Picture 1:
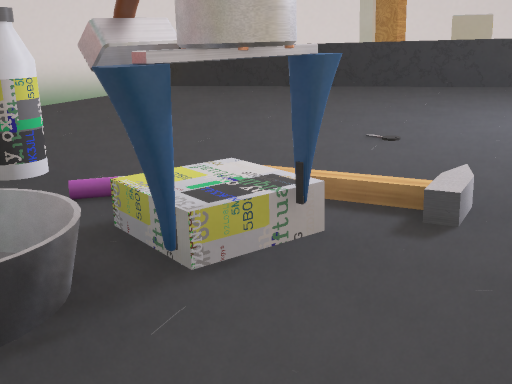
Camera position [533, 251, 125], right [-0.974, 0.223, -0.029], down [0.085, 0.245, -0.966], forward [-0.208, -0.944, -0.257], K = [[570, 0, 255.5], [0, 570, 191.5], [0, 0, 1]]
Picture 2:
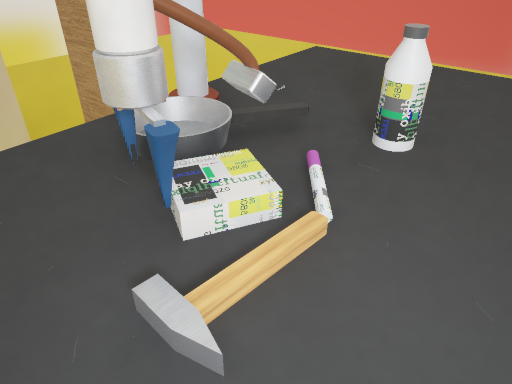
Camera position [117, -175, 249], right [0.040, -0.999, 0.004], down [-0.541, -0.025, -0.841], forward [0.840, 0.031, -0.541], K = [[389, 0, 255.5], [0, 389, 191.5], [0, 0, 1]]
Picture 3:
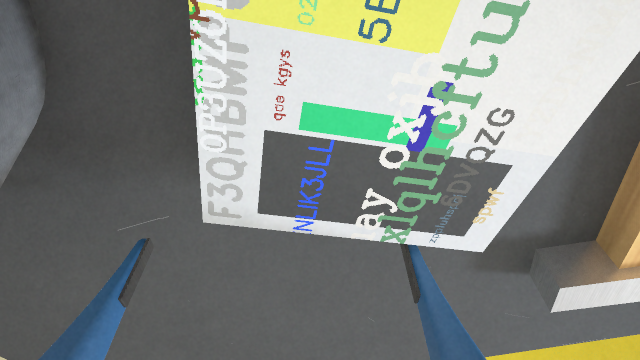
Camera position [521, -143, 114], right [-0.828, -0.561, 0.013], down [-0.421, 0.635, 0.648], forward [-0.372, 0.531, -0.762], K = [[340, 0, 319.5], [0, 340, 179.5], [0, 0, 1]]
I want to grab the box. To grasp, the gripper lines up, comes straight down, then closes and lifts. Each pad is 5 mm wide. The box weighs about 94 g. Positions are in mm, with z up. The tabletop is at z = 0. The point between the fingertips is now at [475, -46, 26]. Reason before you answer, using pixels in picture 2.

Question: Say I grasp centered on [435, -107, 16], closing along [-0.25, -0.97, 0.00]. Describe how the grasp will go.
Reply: Open fingertips: [157, 205] and [247, 222]
Their height above the table: 16 mm
Way in: clear.
The fingers overlap it by 19 mm from their tips.
They meet a corner or a slope.
That's too steep for friction to hold.
Answer: It slips out as the fingers close.
